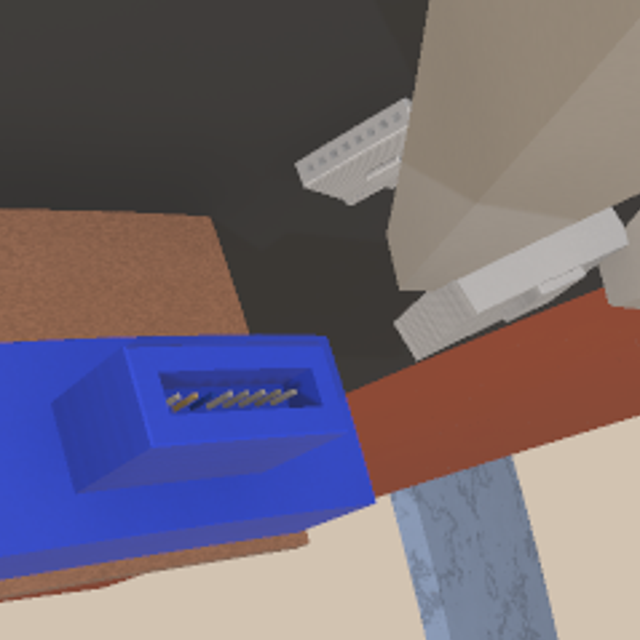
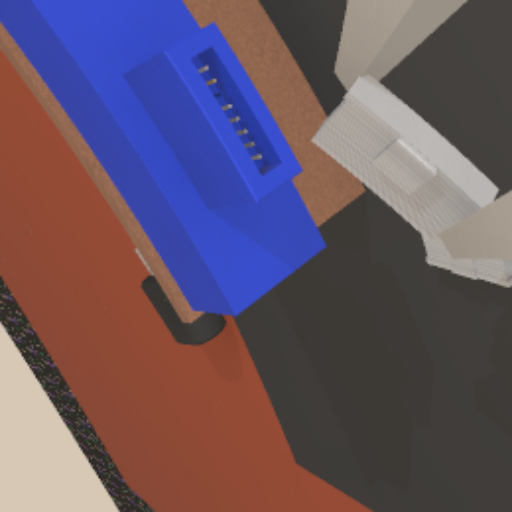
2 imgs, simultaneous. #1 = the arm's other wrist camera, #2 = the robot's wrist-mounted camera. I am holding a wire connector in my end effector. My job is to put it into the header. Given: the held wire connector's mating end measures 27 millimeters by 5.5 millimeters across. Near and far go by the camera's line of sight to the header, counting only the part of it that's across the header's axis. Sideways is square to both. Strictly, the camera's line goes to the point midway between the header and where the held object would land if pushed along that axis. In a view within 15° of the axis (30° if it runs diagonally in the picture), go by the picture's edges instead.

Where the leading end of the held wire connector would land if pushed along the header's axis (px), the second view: [289, 190]

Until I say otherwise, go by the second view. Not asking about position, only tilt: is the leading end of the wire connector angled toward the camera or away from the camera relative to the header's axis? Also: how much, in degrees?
Away, 6 deg

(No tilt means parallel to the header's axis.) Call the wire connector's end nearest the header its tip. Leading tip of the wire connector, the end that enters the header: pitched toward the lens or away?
Away

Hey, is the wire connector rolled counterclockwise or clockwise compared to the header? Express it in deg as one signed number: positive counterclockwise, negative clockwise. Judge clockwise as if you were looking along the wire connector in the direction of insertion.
15

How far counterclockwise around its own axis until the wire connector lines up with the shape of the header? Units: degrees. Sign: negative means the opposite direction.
-15

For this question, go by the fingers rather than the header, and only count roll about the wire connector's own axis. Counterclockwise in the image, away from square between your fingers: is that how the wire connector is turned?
Yes

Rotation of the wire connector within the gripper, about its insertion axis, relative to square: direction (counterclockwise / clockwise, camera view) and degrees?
counterclockwise, 24°
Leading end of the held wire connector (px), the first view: [479, 306]
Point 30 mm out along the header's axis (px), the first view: [395, 302]

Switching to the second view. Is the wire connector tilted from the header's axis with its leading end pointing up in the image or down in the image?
Down
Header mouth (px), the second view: [238, 111]
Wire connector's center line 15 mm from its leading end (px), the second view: [420, 146]
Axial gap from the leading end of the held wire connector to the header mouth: 28.0 mm
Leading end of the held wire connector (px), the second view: [377, 180]

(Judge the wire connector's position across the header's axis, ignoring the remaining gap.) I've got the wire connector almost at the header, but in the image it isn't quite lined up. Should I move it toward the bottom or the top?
top

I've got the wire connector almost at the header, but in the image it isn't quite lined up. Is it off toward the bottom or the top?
bottom
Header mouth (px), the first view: [245, 389]

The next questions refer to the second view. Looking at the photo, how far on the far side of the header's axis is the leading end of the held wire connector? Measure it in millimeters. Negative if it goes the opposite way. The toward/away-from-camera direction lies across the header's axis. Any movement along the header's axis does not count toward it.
7.1

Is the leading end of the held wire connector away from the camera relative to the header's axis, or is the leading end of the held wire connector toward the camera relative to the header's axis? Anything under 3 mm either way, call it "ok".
Away
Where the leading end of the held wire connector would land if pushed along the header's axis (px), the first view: [341, 378]
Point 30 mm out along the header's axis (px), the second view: [328, 82]
